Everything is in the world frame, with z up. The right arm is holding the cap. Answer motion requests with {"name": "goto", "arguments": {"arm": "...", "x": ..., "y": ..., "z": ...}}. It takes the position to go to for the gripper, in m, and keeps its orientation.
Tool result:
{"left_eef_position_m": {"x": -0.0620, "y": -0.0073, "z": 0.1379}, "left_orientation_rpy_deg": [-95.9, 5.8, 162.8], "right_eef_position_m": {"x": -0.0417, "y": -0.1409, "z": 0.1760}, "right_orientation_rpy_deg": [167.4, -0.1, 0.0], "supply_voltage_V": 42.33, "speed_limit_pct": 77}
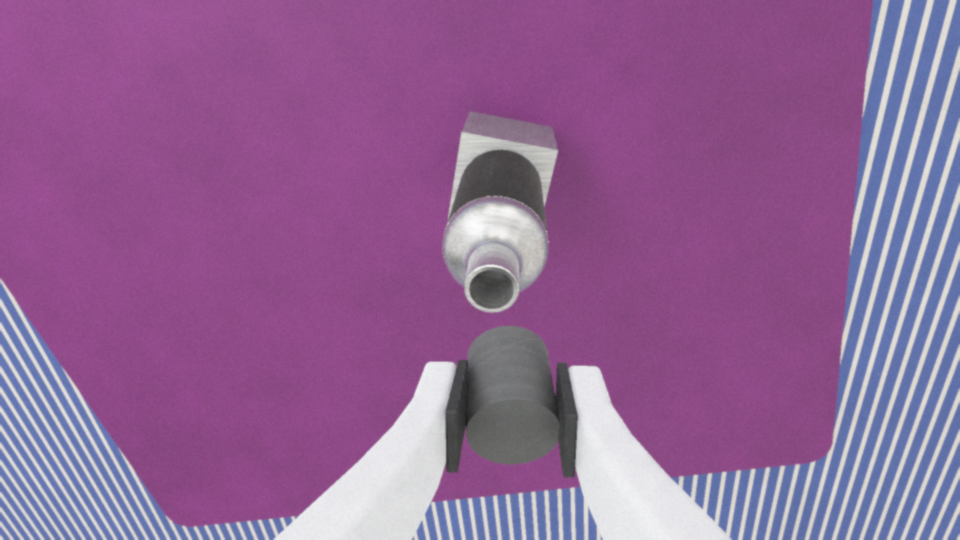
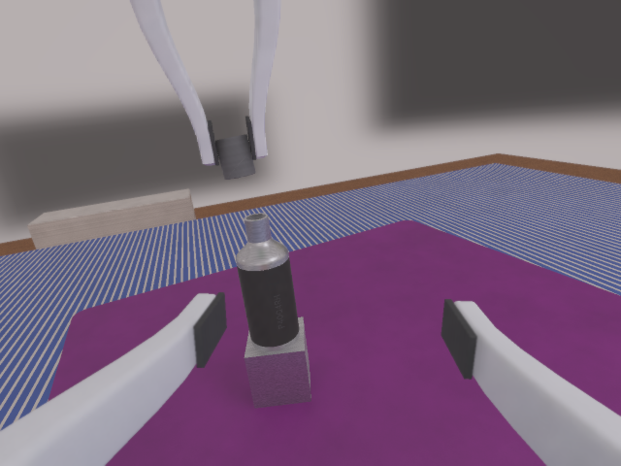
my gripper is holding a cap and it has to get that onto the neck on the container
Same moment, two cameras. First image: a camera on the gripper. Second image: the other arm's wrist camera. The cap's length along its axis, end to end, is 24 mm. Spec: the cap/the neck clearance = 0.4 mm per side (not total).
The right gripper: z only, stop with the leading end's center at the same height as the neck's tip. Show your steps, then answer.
Now at {"x": -0.0417, "y": -0.1409, "z": 0.1760}
Move by {"x": 0.0000, "y": 0.0000, "z": -0.0272}
x: -0.0417 + 0.0000 = -0.0417
y: -0.1409 + 0.0000 = -0.1409
z: 0.1760 - 0.0272 = 0.1488
Answer: {"name": "goto", "arguments": {"arm": "right", "x": -0.0417, "y": -0.1409, "z": 0.1488}}
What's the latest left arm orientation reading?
[-95.9, 5.8, 162.8]
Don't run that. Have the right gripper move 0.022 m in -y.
{"name": "goto", "arguments": {"arm": "right", "x": -0.0417, "y": -0.1629, "z": 0.1760}}
